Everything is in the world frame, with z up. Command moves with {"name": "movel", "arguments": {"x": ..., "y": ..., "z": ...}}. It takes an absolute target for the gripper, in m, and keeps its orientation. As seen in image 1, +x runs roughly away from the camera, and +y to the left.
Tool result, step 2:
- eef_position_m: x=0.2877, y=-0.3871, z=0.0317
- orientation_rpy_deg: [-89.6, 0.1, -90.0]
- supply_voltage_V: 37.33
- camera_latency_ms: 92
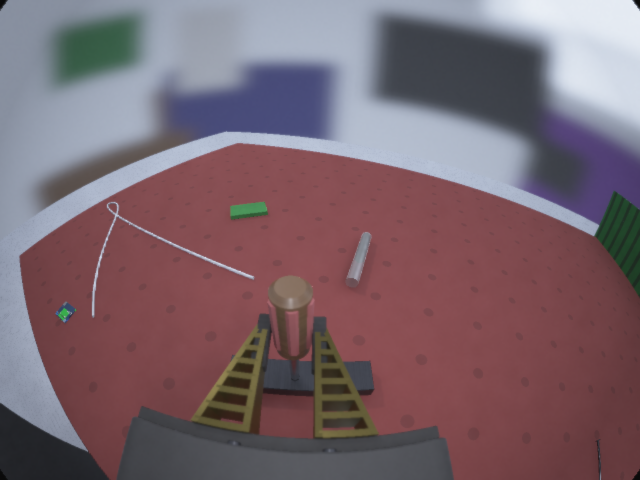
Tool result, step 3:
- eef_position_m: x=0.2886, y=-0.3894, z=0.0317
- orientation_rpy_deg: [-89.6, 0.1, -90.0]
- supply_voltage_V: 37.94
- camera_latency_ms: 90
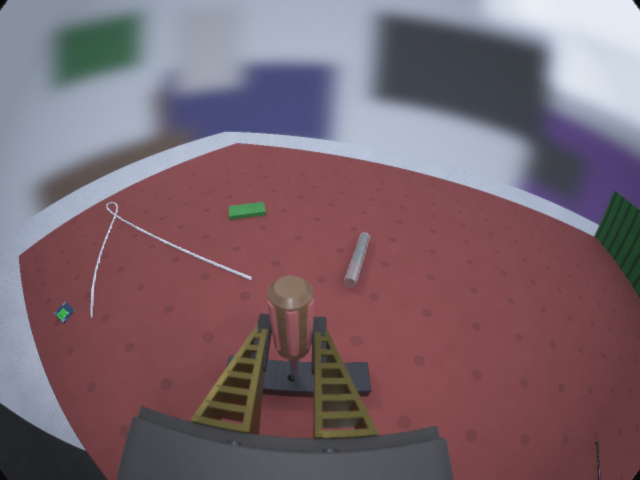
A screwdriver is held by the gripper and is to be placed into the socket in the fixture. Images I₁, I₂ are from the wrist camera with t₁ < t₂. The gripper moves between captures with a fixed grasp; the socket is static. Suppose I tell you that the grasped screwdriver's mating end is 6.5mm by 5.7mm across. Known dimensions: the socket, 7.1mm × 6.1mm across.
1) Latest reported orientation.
[-89.6, 0.1, -90.0]
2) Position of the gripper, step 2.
x=0.2877, y=-0.3871, z=0.0317
